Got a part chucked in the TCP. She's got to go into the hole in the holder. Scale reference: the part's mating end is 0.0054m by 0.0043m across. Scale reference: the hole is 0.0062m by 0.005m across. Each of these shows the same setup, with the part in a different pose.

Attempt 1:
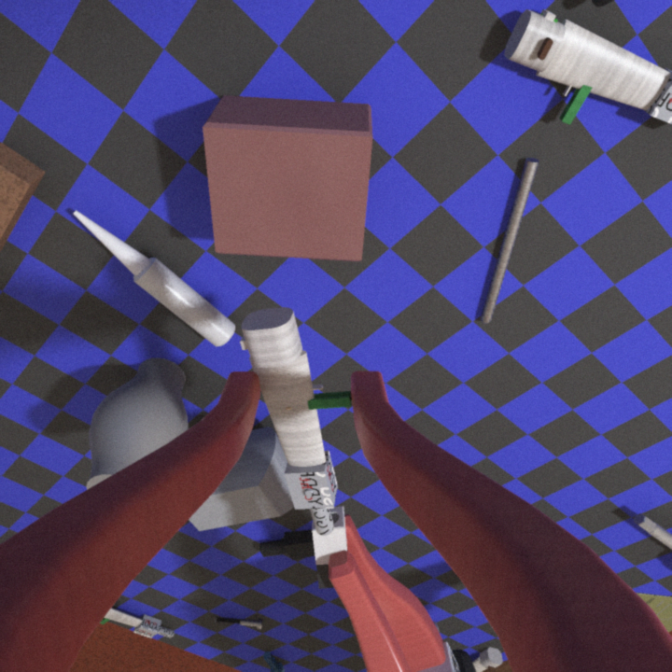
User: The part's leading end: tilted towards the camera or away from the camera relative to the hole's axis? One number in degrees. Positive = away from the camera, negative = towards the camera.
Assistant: 5
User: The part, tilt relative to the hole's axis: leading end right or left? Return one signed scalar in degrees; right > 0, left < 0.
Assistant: 7
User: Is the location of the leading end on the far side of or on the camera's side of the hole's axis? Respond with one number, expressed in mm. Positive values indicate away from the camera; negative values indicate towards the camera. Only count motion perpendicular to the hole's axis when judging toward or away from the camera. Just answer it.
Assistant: -5.2
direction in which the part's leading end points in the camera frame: [0.18, 0.86, 0.48]
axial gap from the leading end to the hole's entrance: 0.5 mm

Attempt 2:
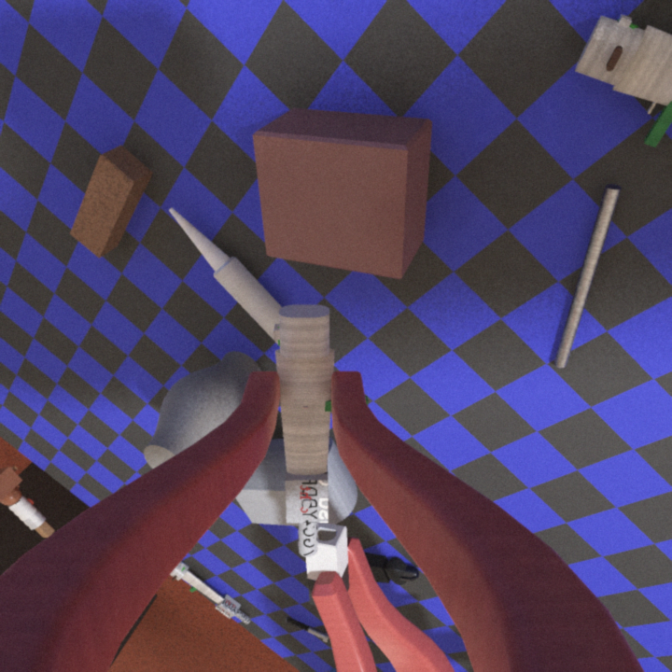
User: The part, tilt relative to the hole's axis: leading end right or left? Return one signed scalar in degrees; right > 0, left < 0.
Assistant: -3
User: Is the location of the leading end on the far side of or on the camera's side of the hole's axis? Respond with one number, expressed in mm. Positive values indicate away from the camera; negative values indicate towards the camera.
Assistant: -7.9
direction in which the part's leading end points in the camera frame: [0.00, 0.94, 0.34]
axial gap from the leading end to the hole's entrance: 1.1 mm

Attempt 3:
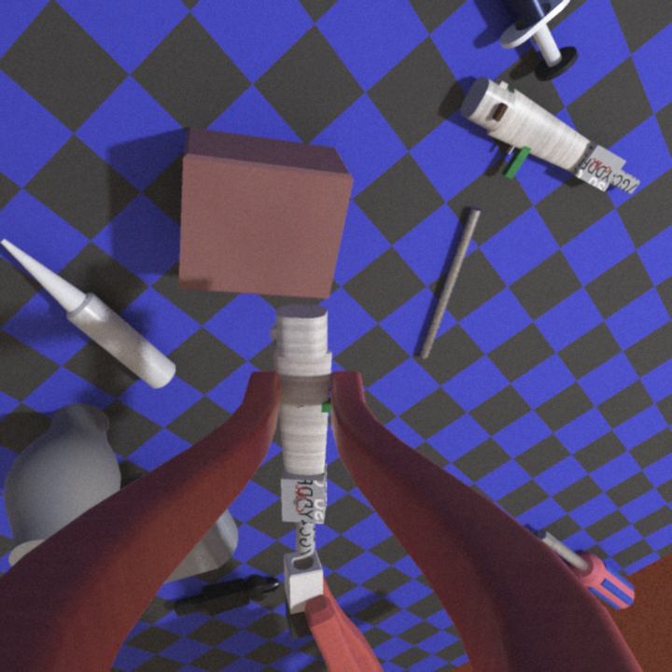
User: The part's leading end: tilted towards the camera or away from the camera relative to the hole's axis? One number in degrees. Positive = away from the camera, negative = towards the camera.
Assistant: 0
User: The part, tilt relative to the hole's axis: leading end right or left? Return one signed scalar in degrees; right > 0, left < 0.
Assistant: 0
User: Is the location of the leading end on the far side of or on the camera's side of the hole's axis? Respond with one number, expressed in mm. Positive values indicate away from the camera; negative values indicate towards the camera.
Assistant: -3.8
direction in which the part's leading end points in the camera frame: [-0.01, 0.94, 0.34]
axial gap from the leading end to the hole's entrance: 7.5 mm

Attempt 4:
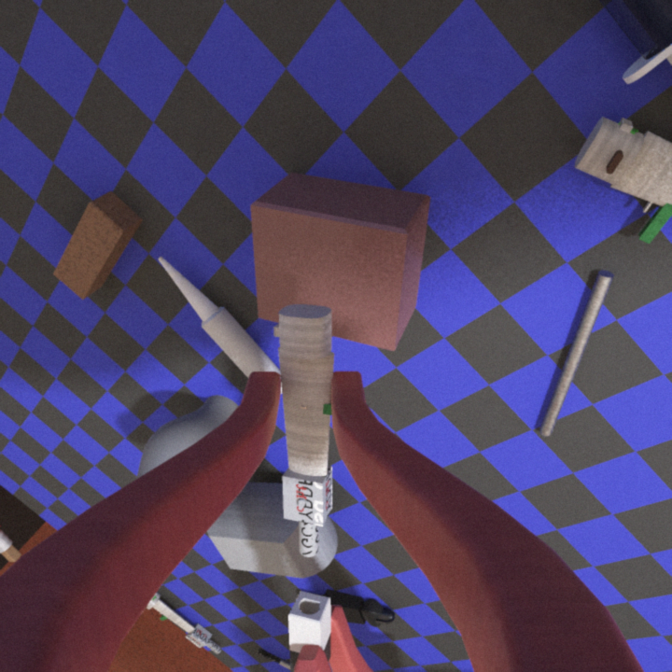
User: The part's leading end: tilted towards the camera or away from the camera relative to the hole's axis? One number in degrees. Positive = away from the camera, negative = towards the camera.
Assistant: 0
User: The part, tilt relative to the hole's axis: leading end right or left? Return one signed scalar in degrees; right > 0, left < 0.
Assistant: 0
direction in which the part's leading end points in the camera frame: [0.00, 0.94, 0.34]
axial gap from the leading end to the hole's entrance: 19.9 mm
